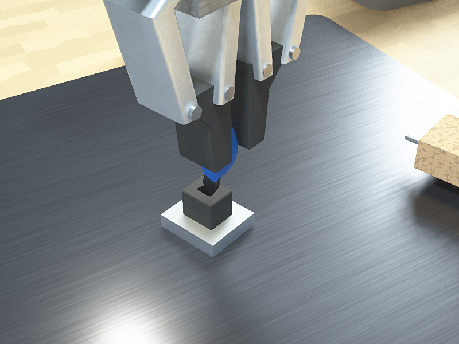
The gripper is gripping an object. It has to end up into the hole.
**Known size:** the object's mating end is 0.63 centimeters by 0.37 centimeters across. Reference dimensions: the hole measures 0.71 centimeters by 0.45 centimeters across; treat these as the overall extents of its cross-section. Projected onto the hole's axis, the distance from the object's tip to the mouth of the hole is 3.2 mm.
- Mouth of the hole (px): (207, 190)
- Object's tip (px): (211, 185)
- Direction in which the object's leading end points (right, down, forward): [-0.14, 0.56, 0.82]
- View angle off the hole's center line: 51.0°
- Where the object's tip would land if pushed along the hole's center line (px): (211, 191)
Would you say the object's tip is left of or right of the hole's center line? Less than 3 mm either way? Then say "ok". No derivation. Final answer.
ok
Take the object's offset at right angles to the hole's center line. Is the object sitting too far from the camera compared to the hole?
No
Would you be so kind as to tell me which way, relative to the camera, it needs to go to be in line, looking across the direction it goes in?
Away from the camera
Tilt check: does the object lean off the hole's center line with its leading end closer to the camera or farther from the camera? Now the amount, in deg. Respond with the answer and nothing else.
18.1° farther
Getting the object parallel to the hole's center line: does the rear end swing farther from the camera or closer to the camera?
Farther
